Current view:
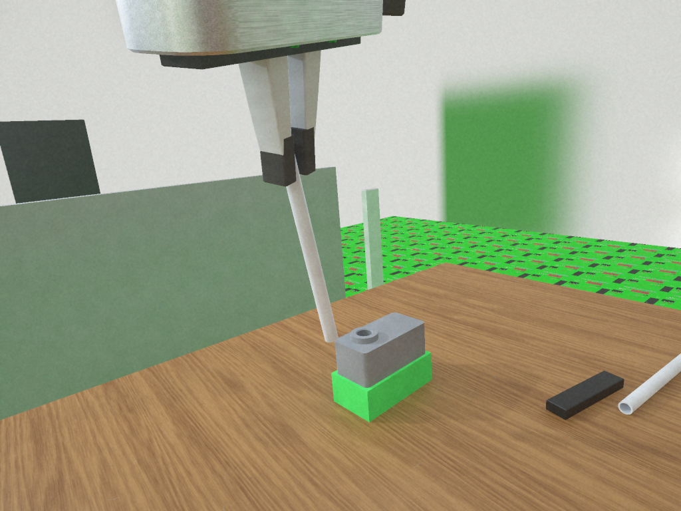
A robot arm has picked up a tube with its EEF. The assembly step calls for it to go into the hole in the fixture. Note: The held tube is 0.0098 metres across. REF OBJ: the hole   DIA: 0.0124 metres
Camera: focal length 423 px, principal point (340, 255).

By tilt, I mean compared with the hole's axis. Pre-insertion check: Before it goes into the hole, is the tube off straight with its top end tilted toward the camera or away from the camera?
Its top end is tilted 9.7° toward the camera.
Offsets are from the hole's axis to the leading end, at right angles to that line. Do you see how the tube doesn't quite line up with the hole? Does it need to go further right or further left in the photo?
It needs to go further right.
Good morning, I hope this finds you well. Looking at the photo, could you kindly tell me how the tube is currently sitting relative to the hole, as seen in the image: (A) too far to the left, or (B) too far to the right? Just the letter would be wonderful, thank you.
A
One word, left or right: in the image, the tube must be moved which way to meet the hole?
right
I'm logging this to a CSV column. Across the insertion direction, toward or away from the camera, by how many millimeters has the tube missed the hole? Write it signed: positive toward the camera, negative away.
36.0
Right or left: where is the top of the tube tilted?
left
